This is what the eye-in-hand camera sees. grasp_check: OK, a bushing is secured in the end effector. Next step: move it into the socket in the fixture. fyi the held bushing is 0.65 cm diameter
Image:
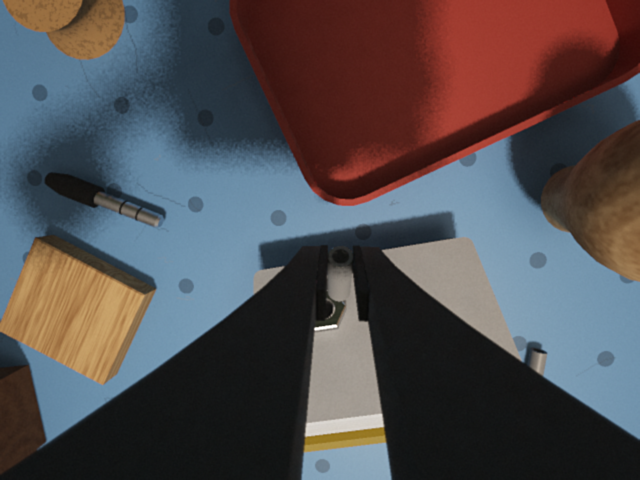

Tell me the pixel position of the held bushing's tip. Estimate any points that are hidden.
(339, 291)

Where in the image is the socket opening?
(323, 308)

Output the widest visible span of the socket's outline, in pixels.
21 px

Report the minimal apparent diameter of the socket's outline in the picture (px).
19 px

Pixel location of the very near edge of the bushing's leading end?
(342, 300)

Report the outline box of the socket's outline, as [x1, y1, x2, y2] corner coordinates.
[312, 299, 333, 318]

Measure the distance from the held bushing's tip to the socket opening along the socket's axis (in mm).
22.8 mm

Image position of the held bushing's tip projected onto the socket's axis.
(311, 276)

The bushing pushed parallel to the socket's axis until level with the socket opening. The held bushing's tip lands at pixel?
(347, 322)

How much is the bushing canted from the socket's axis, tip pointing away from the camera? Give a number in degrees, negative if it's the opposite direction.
2.8

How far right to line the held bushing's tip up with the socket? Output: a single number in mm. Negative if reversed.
-6.5

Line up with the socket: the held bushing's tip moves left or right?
Left

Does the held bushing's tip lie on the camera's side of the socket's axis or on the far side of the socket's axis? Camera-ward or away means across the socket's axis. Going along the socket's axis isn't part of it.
Camera's side

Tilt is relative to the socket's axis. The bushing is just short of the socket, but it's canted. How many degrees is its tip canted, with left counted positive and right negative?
+7.7°

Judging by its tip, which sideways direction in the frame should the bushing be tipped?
Right

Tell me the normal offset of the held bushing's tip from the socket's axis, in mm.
10.0 mm
